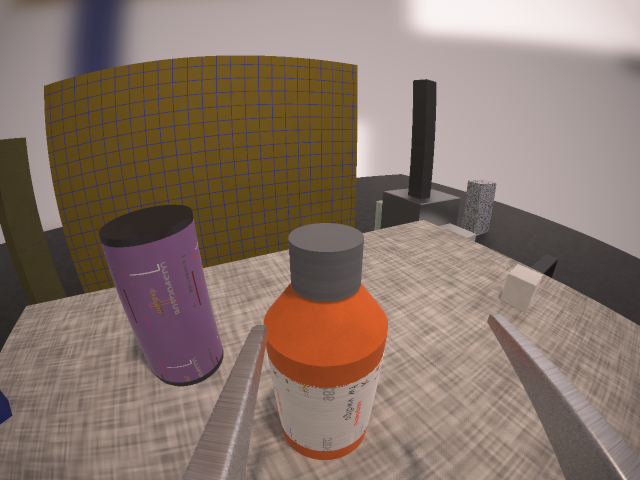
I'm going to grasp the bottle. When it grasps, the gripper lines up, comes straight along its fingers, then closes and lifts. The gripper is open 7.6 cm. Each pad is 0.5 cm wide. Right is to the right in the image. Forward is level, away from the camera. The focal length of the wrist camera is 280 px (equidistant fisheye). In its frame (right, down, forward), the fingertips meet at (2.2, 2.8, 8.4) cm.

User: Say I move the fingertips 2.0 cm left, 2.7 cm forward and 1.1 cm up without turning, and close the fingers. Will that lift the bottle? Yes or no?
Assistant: Yes

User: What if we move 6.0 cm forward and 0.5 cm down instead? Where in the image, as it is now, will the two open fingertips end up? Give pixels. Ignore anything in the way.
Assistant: (287, 259) and (431, 257)

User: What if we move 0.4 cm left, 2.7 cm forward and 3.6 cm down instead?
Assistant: (277, 349) and (434, 342)

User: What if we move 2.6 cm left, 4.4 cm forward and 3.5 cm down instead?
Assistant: (238, 322) and (384, 322)

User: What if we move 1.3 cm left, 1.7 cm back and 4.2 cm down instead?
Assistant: (241, 435) and (440, 428)
